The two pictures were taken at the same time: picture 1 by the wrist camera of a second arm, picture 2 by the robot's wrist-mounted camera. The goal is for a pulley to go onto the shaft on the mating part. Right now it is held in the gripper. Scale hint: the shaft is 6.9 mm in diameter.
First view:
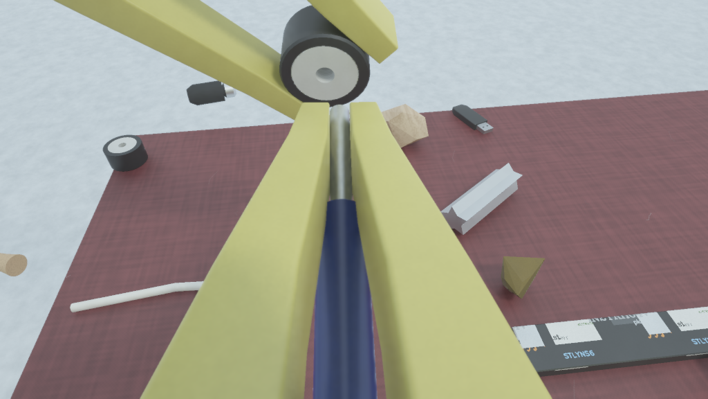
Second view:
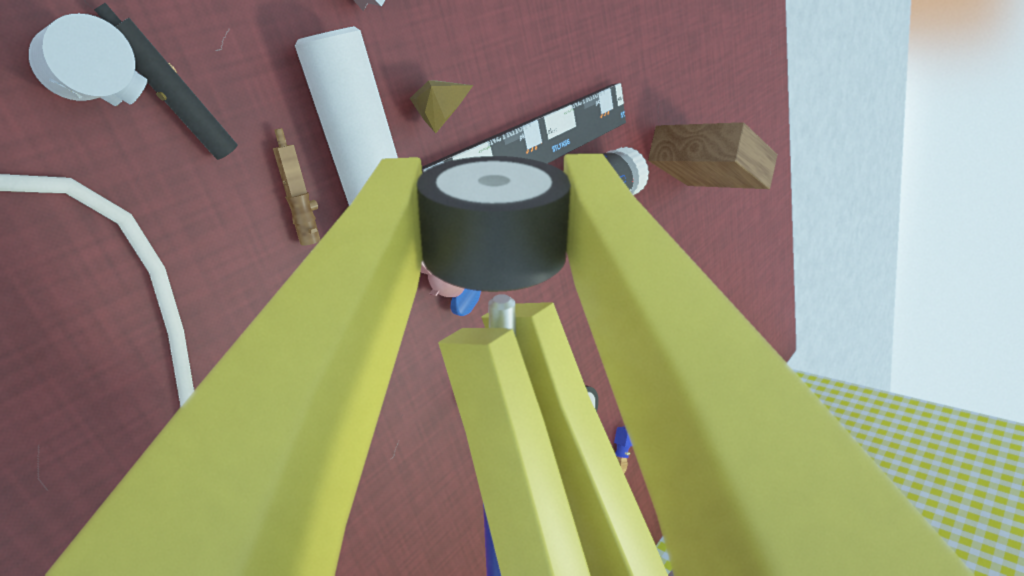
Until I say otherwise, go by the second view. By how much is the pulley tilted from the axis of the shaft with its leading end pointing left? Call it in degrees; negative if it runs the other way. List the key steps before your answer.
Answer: Leading end at [494, 256]
10 mm back along its center line: [494, 217]
If it were straight, that would be at [493, 217]
The difference has a component of 0.9 px right
At about 4.4 px/mm, that's 0.9 / 4.4 = 0.2 mm
Its rear end leans asin(0.2 / 10) = 1° that way, so its leading end points left
=> 1

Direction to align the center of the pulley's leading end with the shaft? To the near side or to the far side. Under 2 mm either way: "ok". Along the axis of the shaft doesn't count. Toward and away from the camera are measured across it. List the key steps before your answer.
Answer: The second view: leading end at [494, 256], shaft at [501, 298]
The first view: leading end at [324, 75], shaft at [339, 109]
Let g be the gap along the axis, d the offset away from the second view's camera, and s the offset to the right in the second view
s ≈ -1.5 mm
In the second view it looks 10.0 mm out along the axis: 0.85 g + 0.53 d = 10.0
In the first view it looks 12.5 mm out along the axis: 0.68 g - 0.5 d + 0.53 s = 12.5
Solving: g = 15.3 mm, d = -5.7 mm
=> far side

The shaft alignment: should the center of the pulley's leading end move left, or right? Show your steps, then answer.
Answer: Leading end at [494, 256], shaft at [501, 298]
Gap along the axis ≈ 15.3 mm
Pushed straight on, it lands at [495, 311]
Its miss has a component of 6.0 px left
Scale that way ≈ 3.95 px/mm
Offset = 6.0 / 3.95 = 1.5 mm
=> right
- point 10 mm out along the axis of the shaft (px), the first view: [339, 90]
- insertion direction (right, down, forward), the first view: [0.03, 0.82, -0.57]
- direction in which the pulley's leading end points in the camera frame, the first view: [0.02, 0.83, -0.56]
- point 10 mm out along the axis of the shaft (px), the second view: [500, 264]
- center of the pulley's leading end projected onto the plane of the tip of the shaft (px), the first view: [324, 103]

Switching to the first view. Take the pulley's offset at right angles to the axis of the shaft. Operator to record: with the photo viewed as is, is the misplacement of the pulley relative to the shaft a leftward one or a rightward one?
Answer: Leftward

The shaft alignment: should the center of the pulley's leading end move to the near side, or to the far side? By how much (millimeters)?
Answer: far side, 2.7 mm
